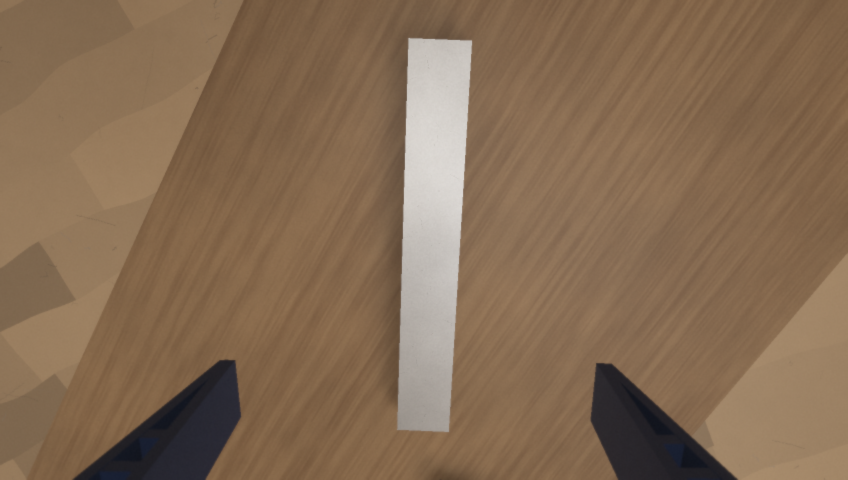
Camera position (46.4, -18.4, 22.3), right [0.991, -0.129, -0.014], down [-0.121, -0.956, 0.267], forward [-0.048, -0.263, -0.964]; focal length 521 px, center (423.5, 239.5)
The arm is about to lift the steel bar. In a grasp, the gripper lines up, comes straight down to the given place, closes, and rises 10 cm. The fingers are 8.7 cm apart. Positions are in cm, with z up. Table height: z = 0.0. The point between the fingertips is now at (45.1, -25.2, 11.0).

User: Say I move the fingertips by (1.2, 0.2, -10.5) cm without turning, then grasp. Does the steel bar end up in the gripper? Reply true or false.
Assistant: true

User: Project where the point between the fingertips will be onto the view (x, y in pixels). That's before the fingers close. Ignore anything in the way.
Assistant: (447, 251)

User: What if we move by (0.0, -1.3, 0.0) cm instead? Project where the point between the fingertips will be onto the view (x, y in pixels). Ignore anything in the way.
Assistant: (422, 437)

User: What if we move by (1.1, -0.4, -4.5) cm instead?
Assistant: (454, 321)

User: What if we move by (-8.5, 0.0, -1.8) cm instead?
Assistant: (122, 387)

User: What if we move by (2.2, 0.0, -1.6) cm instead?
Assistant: (495, 349)
